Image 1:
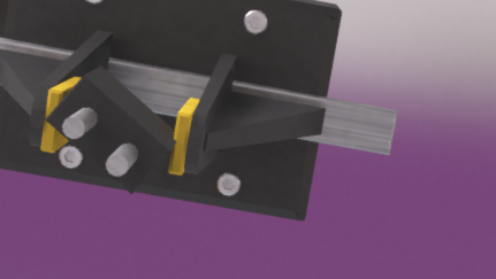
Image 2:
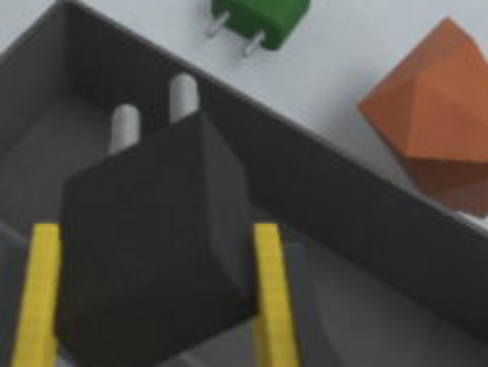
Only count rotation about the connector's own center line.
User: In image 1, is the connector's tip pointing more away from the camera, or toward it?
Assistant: Toward

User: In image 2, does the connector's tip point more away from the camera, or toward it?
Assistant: Away

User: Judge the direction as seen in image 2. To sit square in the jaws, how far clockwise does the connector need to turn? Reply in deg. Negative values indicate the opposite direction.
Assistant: +31.9

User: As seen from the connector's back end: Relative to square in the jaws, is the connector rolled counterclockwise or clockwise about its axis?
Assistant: Counterclockwise
